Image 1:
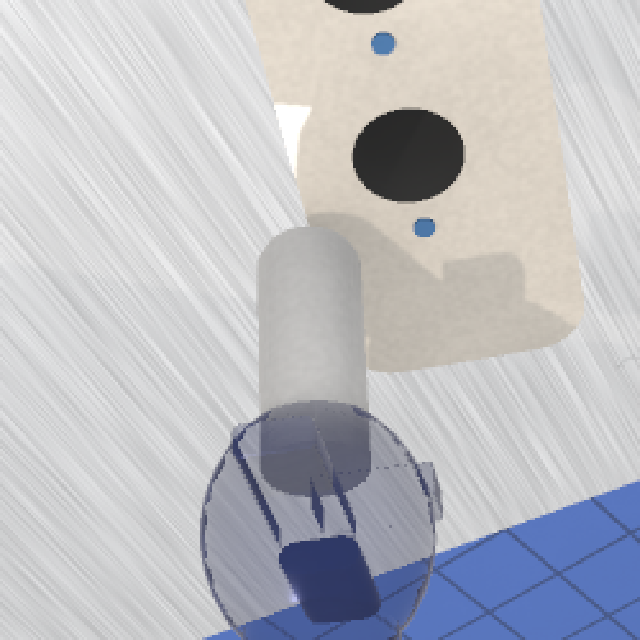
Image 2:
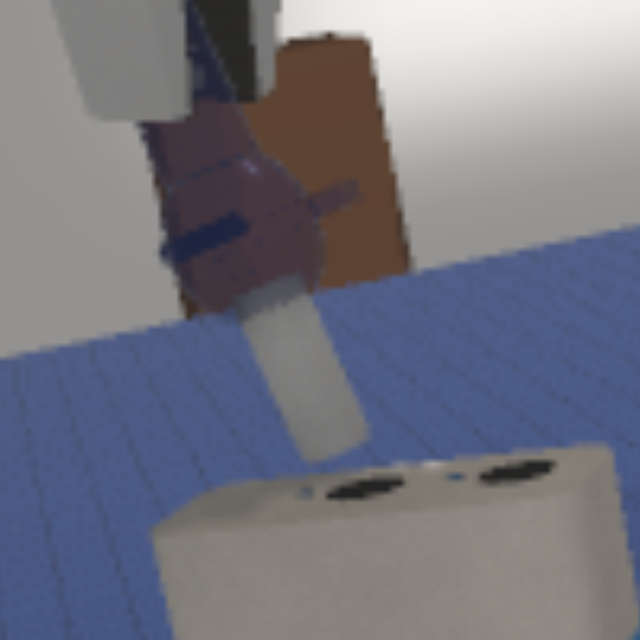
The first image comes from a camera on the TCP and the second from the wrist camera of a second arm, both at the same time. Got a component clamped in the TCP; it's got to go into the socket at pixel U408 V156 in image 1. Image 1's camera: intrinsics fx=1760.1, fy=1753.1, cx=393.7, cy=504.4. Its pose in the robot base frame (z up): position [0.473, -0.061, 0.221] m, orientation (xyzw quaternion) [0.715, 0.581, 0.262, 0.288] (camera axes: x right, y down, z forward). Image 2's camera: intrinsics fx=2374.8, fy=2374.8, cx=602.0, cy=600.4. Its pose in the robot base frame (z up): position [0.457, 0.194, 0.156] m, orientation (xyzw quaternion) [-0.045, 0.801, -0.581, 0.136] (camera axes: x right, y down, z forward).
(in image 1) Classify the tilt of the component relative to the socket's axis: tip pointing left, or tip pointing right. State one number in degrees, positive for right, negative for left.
0
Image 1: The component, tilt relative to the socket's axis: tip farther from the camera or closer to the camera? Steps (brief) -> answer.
If it were straight, the component would be seen about 38° from end-on
It's seen about 52° from end-on
Its rear end leans 52 - 38 = 14° farther from the camera, so its tip points closer to the camera
Answer: Closer
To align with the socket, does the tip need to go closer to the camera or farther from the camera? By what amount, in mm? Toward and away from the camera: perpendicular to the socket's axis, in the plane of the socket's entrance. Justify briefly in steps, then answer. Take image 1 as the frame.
Image 1: tip at [308, 254], socket at [408, 156]
Image 2: tip at [339, 451], socket at [365, 488]
Let g be the gap along the axis, d the offset away from image 1's camera, and s the offset to the right in image 1
s ≈ -9.3 mm
In image 1 it looks 7.9 mm out along the axis: 0.57 g + 0.82 d + 0.04 s = 7.9
In image 2 it looks 5.3 mm out along the axis: 0.97 g + 0.12 d - 0.19 s = 5.3
Solving: g = 2.6 mm, d = 8.3 mm
Answer: 8.3 mm closer
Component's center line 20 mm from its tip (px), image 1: [314, 440]
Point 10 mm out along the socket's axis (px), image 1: [414, 224]
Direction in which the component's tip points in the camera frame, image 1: [-0.05, -0.87, 0.49]
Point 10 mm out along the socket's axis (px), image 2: [349, 409]
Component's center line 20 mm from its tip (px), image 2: [273, 305]
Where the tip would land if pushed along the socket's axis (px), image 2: [343, 470]
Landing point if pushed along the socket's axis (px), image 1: [308, 236]
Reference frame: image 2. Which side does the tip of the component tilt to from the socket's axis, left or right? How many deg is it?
13° right
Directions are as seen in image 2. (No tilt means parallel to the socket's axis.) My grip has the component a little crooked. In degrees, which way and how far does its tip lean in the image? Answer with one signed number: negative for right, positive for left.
-13°
